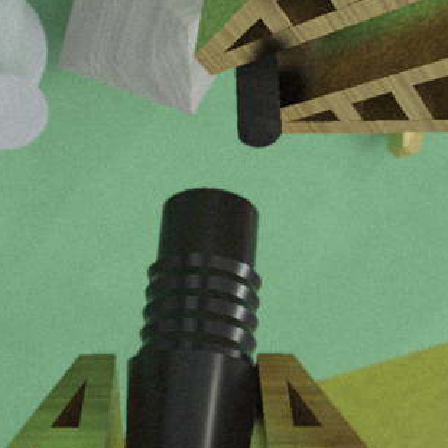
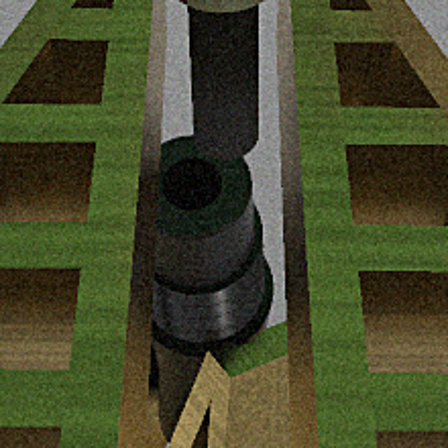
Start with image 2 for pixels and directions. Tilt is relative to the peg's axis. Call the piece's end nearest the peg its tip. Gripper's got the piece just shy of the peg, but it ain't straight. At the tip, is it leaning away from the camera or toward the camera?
Toward

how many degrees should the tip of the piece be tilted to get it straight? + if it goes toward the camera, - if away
-8°

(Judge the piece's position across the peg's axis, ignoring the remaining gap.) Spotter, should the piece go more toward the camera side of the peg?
Yes

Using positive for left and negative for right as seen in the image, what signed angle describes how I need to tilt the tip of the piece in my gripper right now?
-2°

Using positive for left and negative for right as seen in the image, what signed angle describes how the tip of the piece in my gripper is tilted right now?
2°

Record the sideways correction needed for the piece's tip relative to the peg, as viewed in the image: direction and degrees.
Right, 2°

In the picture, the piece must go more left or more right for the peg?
More right

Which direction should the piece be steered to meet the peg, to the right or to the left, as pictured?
It should be steered to the right.
